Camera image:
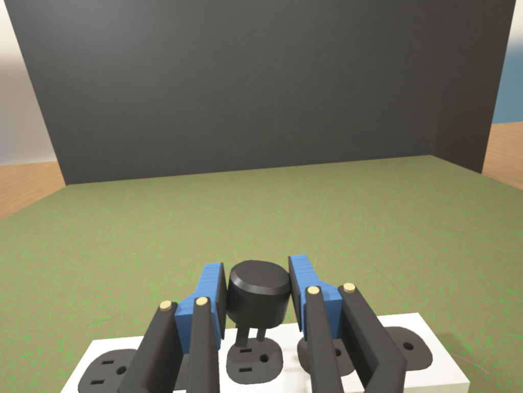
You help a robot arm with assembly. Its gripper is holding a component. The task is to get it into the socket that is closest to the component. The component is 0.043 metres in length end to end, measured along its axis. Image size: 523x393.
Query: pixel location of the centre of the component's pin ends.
(249, 338)
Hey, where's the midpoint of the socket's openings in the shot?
(254, 358)
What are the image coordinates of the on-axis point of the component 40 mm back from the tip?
(261, 277)
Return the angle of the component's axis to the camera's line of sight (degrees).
44.7°
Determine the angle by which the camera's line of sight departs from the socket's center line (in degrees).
40.4°
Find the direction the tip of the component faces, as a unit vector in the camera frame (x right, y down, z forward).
[-0.16, 0.93, 0.34]
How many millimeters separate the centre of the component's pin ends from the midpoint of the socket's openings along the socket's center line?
18.3 mm
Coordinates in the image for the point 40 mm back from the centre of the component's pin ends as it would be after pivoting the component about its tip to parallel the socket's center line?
(242, 278)
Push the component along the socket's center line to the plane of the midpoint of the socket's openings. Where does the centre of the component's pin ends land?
(252, 362)
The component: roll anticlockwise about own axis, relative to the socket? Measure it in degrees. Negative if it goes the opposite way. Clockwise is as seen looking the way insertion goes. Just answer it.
+1.0
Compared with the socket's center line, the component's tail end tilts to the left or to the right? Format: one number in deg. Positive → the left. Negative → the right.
-14.0
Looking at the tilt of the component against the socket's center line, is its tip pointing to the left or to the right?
Left
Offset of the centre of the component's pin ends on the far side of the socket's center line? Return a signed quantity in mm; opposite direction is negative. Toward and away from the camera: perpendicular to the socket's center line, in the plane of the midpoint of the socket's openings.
-2.0
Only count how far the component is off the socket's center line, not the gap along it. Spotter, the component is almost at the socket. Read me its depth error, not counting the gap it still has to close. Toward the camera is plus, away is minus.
+2.0 mm
